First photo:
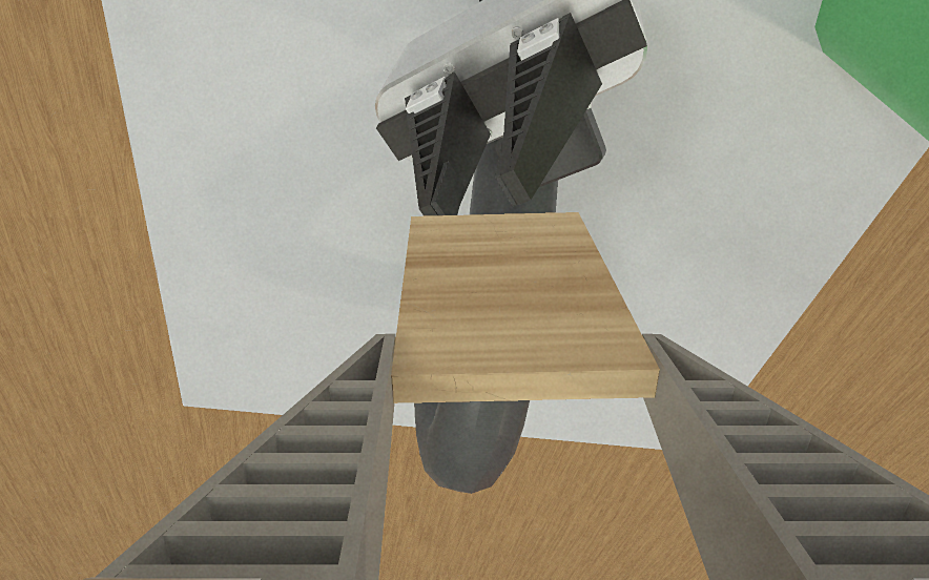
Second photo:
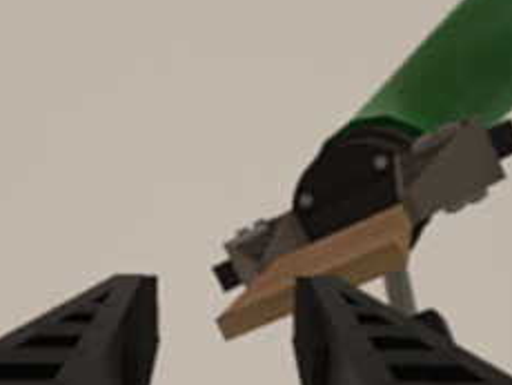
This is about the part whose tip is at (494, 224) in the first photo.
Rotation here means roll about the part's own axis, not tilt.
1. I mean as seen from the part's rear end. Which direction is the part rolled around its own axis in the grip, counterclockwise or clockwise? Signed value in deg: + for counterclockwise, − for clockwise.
2
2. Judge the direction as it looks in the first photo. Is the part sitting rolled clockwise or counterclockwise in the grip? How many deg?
counterclockwise, 2°
